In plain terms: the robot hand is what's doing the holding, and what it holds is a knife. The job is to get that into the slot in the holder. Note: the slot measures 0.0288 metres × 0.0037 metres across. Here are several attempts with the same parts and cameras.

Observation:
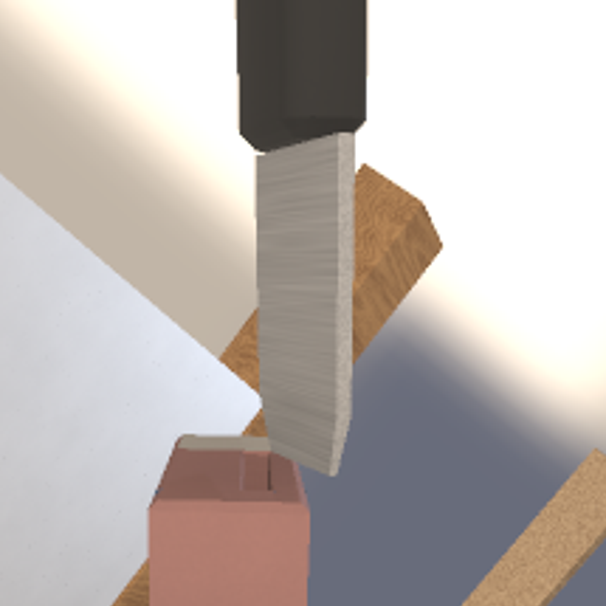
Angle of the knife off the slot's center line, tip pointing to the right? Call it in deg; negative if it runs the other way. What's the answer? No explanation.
2
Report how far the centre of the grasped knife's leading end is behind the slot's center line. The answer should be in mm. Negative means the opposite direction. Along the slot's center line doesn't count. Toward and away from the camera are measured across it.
0.5
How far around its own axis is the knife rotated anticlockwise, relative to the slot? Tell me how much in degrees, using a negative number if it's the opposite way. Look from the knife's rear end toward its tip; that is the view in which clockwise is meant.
20
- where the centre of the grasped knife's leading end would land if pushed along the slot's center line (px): [301, 469]

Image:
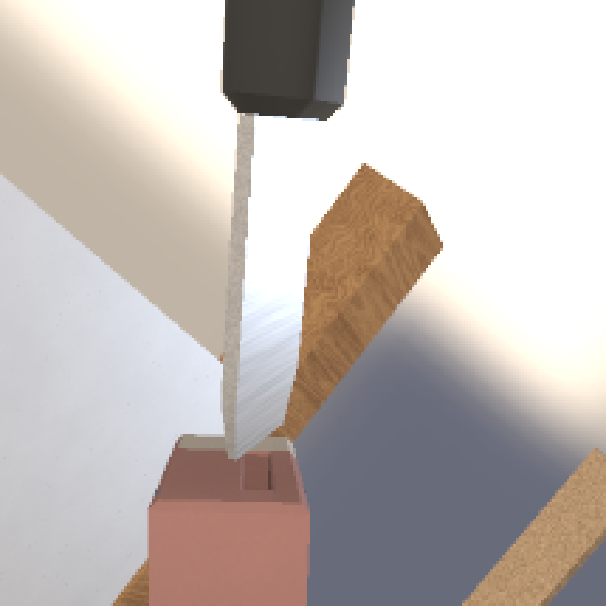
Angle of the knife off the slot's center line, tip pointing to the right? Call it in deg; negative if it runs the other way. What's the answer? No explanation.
-3
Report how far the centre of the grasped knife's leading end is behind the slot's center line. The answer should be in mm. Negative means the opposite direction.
0.7
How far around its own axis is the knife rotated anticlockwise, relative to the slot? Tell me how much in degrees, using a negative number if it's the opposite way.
-19
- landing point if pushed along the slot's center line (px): [256, 468]

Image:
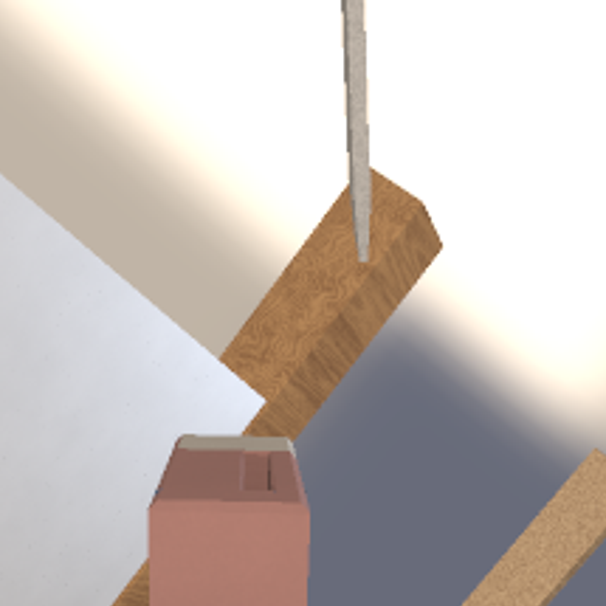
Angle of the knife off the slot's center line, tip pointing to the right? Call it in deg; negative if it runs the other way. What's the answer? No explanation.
6
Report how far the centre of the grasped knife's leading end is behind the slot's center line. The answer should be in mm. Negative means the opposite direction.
11.1
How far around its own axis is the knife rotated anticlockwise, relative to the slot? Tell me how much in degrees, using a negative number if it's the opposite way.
-4
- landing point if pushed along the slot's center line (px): [349, 458]

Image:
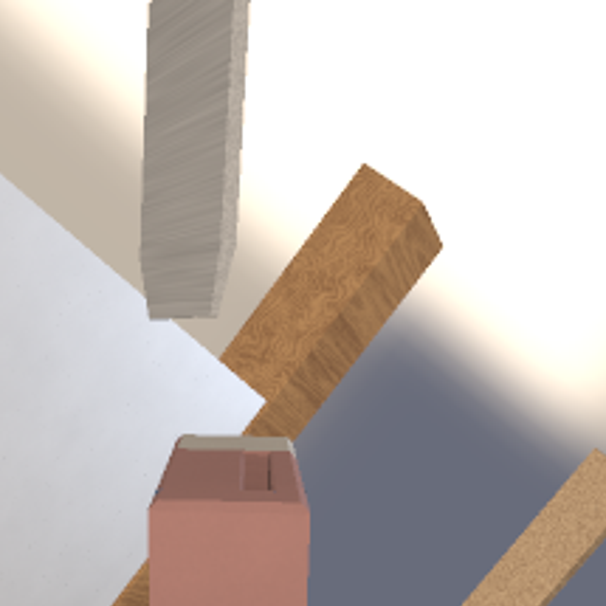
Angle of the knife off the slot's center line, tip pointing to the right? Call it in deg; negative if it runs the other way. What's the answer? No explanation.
-3
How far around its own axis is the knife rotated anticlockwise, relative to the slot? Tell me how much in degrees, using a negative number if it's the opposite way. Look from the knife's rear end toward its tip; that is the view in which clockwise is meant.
26
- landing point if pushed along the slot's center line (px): [182, 467]

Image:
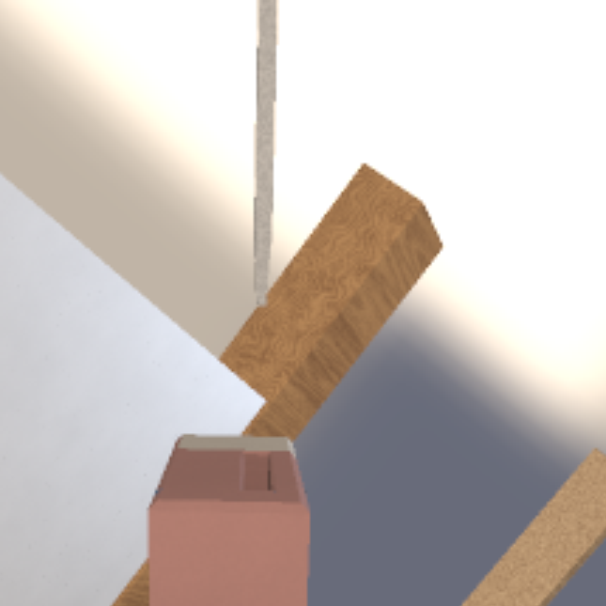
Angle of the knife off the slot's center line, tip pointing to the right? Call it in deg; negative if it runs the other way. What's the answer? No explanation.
0
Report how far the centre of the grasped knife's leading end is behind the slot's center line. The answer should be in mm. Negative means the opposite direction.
0.0
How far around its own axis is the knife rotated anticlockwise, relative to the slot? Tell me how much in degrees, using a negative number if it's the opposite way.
0
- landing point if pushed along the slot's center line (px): [256, 468]

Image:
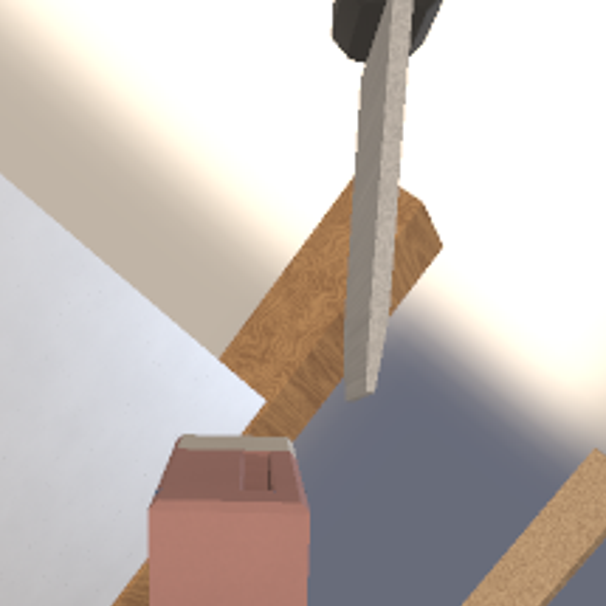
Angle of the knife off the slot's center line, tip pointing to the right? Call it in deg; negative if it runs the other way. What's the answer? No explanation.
-1
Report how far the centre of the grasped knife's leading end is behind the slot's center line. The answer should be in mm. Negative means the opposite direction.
-15.4
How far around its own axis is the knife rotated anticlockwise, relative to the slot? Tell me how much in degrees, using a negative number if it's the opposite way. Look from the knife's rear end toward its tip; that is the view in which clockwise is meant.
0
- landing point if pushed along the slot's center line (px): [353, 495]

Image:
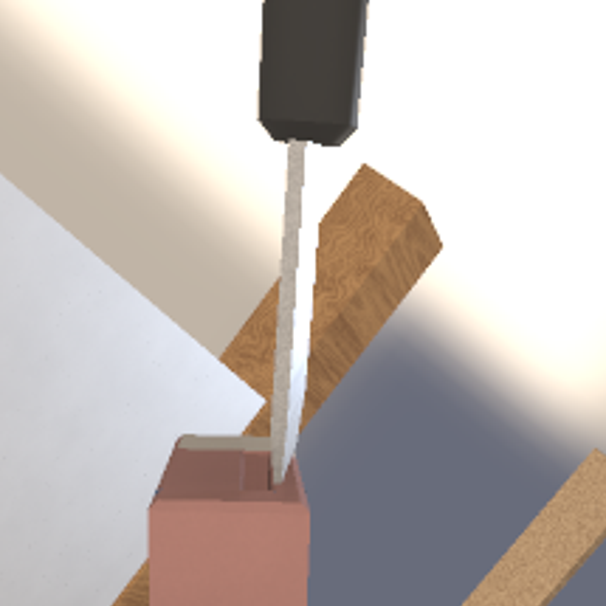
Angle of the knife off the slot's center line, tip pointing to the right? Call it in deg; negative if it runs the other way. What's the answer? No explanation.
-2
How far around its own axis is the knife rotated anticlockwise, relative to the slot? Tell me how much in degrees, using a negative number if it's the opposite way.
-8
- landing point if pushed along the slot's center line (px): [285, 469]
